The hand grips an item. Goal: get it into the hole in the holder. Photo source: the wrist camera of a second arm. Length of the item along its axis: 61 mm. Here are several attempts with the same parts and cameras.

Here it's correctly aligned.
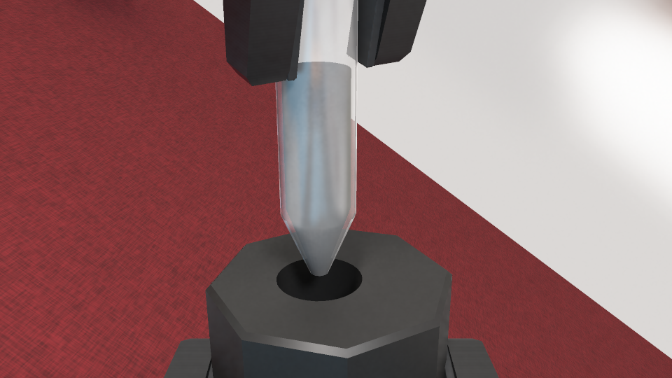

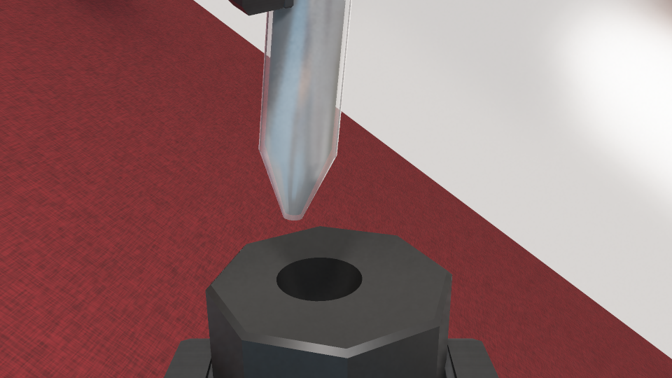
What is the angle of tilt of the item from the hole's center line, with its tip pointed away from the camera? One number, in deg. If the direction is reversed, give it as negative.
-4
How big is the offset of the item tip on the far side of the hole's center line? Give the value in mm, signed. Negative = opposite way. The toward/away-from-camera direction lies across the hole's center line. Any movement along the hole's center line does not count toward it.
-0.5
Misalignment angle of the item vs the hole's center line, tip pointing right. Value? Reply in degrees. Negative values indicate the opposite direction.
-6
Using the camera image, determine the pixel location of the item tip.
(292, 217)
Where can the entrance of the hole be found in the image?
(319, 278)
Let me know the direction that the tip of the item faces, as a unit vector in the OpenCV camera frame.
[-0.09, 0.95, 0.31]

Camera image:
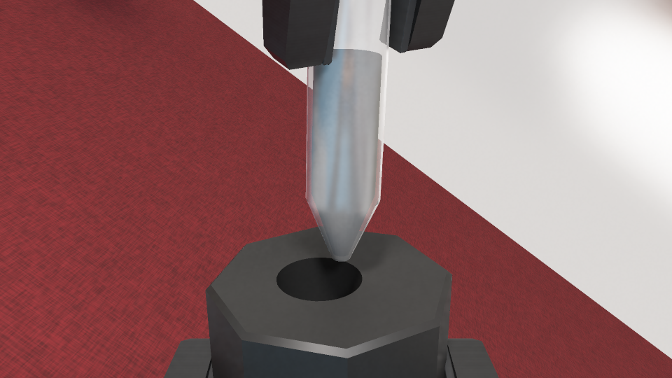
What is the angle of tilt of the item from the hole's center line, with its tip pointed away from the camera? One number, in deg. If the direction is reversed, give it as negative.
-1
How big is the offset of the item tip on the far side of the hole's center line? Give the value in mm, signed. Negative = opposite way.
1.9
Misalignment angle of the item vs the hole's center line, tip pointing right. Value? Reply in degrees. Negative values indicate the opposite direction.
-2
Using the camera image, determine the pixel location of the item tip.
(340, 257)
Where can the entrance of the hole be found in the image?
(319, 278)
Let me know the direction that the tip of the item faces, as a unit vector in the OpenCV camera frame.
[-0.02, 0.93, 0.36]

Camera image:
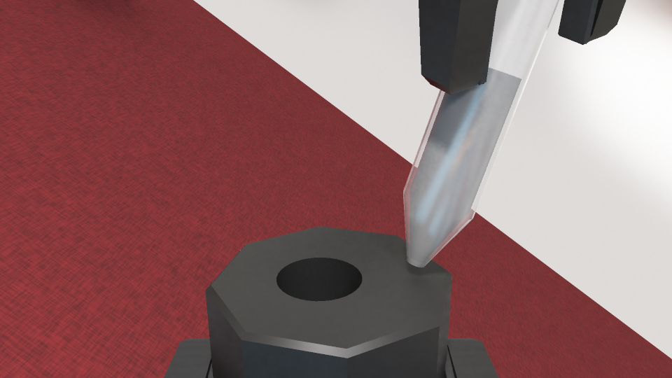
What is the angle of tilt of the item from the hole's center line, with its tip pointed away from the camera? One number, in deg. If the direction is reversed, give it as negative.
-8
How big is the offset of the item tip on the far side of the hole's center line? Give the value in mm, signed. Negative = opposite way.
2.3
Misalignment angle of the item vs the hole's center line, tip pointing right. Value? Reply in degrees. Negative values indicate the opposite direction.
-18
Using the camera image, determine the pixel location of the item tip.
(415, 263)
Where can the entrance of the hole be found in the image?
(319, 278)
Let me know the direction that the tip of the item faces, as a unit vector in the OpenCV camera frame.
[-0.31, 0.92, 0.25]
